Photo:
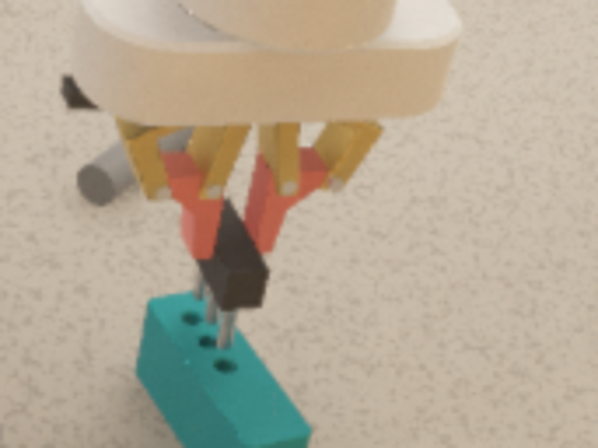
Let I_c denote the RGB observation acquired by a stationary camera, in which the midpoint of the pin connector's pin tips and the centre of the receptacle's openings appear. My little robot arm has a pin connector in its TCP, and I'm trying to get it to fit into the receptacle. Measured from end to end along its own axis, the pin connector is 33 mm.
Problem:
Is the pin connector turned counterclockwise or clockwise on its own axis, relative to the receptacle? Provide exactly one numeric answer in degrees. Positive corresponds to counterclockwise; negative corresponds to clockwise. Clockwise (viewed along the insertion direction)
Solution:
-8
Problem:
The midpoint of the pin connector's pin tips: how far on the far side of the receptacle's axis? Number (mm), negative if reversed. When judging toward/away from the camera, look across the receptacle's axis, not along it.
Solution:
0.9
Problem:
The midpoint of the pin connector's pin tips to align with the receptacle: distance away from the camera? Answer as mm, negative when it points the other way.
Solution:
-0.9
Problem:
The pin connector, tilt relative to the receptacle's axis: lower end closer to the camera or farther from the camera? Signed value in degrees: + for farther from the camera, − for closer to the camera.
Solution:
0
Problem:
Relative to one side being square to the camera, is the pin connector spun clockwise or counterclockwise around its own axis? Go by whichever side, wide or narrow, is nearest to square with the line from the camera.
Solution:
Counterclockwise
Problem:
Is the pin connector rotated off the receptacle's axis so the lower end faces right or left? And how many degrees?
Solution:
0°
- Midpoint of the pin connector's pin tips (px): [211, 319]
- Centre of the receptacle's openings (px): [208, 341]
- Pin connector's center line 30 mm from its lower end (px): [227, 242]
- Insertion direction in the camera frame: [-0.21, 0.77, 0.60]
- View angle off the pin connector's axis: 52°
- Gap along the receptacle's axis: 7.7 mm
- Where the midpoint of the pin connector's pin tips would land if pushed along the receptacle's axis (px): [207, 339]
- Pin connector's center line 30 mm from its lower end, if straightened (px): [227, 242]
